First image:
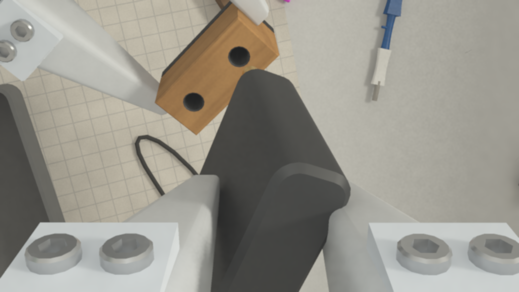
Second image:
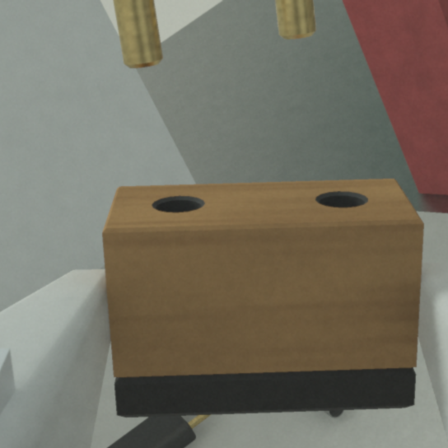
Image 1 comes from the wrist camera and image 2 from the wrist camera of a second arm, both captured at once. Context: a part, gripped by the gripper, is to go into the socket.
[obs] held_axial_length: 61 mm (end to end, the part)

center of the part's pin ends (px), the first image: [236, 106]
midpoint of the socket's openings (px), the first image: [215, 79]
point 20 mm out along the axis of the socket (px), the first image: [214, 112]
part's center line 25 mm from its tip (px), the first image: [249, 152]
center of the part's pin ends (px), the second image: [223, 50]
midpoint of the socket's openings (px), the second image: [260, 201]
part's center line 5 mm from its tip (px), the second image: [217, 5]
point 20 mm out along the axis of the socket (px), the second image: [257, 26]
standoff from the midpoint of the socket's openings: 16.9 mm
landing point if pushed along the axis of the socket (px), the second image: [227, 192]
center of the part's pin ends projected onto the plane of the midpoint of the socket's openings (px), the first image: [235, 80]
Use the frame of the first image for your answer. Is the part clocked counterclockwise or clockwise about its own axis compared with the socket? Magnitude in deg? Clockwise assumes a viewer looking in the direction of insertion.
21° counterclockwise
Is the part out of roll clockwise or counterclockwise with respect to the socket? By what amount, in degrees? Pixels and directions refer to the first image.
21° counterclockwise
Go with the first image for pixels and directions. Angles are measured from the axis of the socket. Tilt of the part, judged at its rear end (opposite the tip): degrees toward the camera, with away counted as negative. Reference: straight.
3°
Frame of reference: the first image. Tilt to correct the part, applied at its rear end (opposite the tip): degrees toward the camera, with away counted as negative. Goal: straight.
-3°
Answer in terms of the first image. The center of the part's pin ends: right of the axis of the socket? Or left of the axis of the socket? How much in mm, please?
5.5 mm right
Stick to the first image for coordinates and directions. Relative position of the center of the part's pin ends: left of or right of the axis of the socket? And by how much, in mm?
5.5 mm right
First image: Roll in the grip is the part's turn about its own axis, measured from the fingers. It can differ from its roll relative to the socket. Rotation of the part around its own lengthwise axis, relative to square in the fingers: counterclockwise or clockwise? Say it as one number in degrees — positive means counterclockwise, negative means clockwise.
-23
